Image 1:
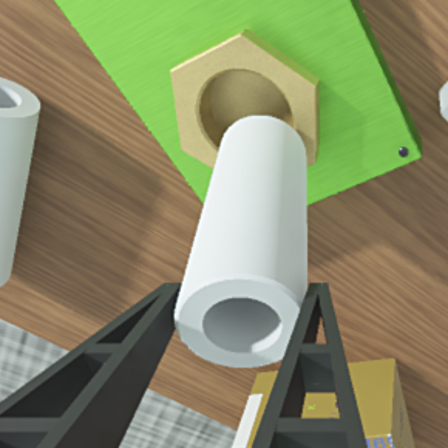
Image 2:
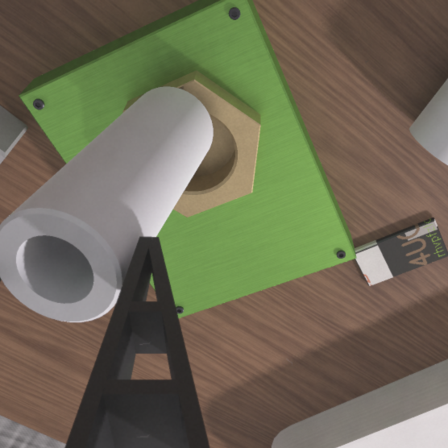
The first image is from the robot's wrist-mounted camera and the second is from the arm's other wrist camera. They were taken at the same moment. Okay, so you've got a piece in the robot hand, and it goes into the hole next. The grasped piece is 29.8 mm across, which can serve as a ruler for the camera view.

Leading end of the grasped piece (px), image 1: [264, 155]
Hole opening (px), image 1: [246, 119]
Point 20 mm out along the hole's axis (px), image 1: [230, 139]
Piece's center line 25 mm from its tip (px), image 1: [260, 189]
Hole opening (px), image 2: [190, 154]
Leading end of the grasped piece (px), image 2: [171, 128]
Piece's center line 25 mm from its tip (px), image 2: [149, 155]
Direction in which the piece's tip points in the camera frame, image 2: [0.16, -0.49, 0.85]
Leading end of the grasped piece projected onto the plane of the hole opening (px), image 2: [173, 124]
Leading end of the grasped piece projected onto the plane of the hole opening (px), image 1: [266, 151]
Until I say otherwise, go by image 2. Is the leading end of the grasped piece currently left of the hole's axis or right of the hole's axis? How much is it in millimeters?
9 mm left
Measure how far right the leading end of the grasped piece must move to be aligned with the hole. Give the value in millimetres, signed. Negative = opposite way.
9
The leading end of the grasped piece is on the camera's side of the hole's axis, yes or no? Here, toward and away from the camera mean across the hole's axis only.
Yes
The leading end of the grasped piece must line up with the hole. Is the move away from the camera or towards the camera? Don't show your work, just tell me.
Away
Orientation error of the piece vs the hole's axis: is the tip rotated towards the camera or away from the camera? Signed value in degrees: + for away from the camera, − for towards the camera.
1
